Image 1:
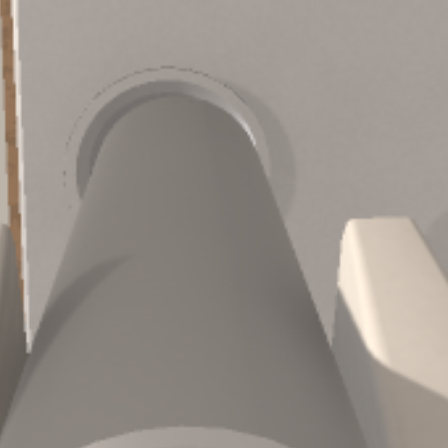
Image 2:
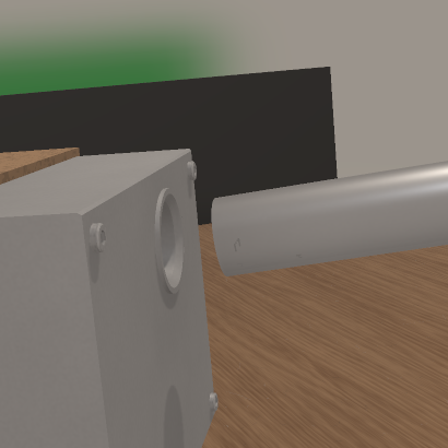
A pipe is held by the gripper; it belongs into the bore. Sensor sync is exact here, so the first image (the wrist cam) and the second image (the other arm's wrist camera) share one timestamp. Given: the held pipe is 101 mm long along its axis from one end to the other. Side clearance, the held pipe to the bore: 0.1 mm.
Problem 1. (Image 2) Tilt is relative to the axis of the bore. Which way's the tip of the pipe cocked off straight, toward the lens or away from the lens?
Away
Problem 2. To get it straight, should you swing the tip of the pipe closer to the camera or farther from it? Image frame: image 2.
closer
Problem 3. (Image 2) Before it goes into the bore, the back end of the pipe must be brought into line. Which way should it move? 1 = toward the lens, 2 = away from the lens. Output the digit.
2
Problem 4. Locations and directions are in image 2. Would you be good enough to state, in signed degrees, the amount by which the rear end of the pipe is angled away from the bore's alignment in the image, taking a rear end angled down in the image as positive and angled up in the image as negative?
-5°
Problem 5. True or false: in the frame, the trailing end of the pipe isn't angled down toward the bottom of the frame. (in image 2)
True
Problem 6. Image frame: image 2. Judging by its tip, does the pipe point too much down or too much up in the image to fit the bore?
down
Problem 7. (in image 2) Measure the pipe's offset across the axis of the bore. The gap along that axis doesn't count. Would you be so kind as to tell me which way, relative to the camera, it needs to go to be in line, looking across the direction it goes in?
Toward the camera
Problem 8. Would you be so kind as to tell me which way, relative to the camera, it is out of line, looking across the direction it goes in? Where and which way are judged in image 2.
Away from the camera
